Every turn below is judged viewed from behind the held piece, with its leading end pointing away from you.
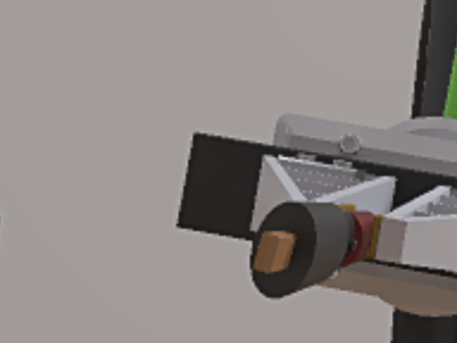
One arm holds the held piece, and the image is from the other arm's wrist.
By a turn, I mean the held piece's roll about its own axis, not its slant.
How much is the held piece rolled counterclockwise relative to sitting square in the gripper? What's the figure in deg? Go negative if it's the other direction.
6.5
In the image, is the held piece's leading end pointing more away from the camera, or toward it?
Toward
